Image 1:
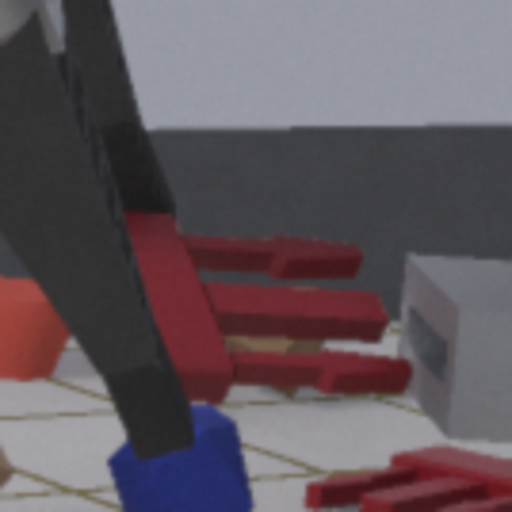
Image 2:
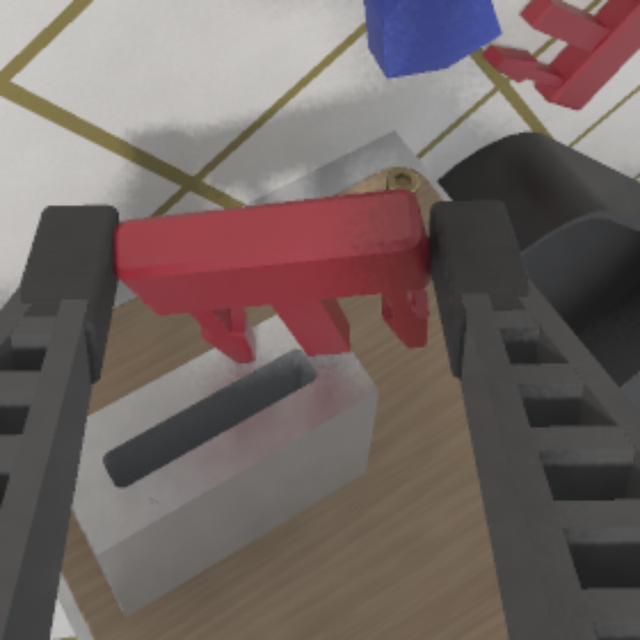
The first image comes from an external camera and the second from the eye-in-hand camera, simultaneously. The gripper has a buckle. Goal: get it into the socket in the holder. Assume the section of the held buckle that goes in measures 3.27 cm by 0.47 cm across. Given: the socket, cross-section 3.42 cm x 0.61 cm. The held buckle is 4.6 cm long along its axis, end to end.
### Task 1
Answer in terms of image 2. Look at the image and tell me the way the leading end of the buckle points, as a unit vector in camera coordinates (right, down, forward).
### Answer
[0.20, 0.41, 0.89]
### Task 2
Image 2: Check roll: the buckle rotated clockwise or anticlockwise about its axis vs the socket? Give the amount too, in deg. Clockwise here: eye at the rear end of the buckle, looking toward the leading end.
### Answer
Clockwise, 30 degrees
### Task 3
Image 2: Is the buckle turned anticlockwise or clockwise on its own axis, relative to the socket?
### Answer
Clockwise
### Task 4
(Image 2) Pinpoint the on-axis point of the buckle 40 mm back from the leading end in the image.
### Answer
(271, 249)
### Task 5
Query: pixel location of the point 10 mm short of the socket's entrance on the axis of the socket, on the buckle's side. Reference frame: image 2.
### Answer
(208, 388)
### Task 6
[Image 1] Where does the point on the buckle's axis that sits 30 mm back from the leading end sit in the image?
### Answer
(199, 308)
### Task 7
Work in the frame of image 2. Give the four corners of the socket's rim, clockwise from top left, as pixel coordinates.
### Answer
(99, 456), (299, 345), (320, 377), (118, 492)
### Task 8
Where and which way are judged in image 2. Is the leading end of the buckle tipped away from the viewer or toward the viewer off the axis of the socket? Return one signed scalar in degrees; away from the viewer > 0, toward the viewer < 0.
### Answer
9
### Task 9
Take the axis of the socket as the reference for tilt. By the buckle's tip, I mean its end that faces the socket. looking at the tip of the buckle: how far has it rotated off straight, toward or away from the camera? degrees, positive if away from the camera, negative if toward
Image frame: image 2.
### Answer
+9°
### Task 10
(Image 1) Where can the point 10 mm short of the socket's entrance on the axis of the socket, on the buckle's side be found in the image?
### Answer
(359, 339)
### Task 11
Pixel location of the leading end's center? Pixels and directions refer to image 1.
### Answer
(380, 318)
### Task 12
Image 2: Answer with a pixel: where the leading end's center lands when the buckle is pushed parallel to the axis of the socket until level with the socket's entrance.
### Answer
(328, 350)
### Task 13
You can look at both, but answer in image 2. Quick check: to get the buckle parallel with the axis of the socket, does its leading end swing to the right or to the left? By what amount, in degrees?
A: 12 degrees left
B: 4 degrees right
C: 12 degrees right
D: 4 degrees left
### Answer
A
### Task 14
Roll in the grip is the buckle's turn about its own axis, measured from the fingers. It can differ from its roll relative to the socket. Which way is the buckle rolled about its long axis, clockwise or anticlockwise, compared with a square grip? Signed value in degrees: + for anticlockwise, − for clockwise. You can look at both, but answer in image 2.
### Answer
1
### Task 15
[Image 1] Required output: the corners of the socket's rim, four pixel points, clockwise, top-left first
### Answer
(409, 303), (448, 344), (443, 386), (405, 343)
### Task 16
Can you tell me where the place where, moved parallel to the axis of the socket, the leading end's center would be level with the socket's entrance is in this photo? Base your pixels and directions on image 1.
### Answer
(404, 319)
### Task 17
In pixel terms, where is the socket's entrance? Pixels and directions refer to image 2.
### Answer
(212, 416)
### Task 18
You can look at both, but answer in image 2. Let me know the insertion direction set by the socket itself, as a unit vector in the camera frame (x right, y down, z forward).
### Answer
[-0.01, 0.57, 0.82]
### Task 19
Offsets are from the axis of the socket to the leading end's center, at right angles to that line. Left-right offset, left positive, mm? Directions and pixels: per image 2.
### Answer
-17.8 mm
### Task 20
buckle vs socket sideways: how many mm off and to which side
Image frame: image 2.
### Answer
17.8 mm, right
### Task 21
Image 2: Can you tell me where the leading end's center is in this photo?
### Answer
(329, 340)
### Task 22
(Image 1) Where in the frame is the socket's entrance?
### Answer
(426, 344)
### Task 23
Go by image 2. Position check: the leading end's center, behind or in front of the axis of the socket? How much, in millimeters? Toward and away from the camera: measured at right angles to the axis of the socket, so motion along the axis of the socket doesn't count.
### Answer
Behind, 10.1 mm
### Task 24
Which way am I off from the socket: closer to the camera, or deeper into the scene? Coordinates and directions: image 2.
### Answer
Deeper into the scene.
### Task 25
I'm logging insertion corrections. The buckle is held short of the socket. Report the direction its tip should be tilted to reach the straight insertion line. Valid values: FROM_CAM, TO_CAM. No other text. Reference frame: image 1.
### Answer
TO_CAM
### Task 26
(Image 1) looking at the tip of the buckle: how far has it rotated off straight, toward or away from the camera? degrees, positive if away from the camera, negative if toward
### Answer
+15°
